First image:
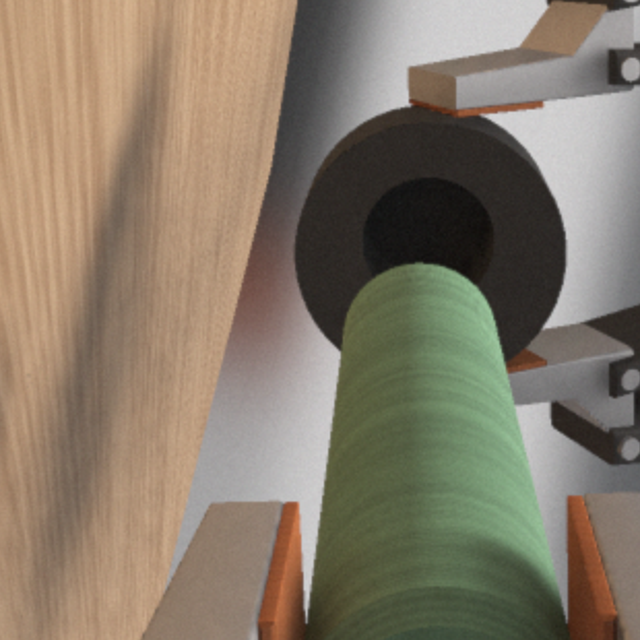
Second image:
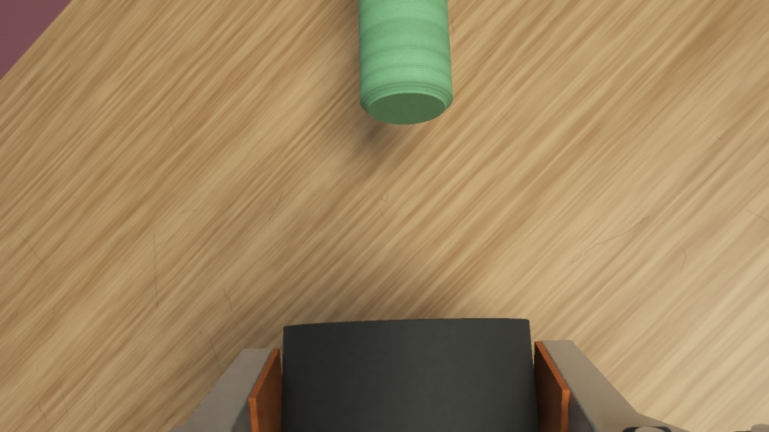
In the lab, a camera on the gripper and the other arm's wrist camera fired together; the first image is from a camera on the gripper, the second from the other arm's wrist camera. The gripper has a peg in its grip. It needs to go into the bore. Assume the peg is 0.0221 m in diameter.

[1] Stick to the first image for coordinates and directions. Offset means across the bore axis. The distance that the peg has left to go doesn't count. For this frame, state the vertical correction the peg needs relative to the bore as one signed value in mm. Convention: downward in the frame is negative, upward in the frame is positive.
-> +1 mm
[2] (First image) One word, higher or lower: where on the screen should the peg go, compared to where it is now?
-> higher
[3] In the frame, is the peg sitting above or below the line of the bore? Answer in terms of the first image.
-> Below
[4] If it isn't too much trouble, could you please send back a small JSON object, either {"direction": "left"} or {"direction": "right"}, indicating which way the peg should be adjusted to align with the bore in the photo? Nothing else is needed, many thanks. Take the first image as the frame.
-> {"direction": "right"}
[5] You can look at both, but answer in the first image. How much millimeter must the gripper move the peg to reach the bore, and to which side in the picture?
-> 2 mm to the right
